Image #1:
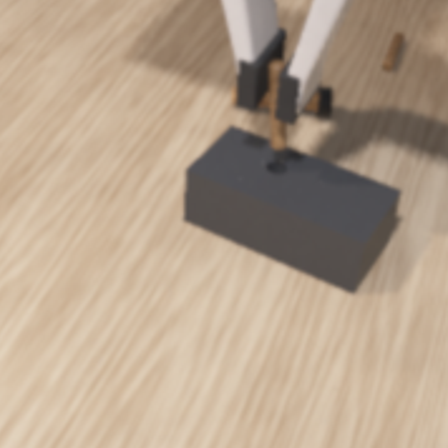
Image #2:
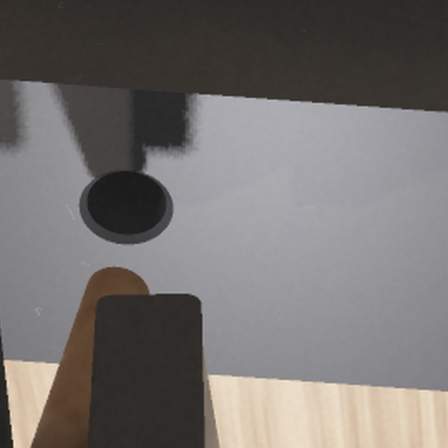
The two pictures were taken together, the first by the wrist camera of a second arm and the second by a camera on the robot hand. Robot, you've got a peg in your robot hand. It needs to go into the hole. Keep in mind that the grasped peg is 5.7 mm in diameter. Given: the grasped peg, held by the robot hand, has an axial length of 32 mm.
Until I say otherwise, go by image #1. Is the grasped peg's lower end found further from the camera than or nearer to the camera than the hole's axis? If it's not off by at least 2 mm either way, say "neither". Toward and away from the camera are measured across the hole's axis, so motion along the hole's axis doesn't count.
neither
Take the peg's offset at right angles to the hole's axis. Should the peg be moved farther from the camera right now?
Yes
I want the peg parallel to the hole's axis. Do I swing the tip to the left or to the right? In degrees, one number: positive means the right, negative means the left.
-6
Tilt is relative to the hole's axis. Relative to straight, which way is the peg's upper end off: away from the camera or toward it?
Its upper end is off away from the camera.
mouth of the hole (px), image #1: (277, 166)
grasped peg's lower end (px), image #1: (278, 146)
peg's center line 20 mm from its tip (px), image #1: (278, 96)
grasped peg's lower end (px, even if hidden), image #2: (119, 289)
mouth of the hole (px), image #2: (126, 207)
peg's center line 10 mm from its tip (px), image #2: (95, 365)
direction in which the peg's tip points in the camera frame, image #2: [0.16, -0.42, 0.89]
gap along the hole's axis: 9.9 mm
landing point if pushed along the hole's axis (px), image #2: (126, 217)
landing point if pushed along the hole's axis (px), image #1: (276, 168)
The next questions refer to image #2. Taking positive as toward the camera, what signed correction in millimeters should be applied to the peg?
+1.1 mm
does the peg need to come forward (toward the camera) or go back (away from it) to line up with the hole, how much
forward, 1.1 mm
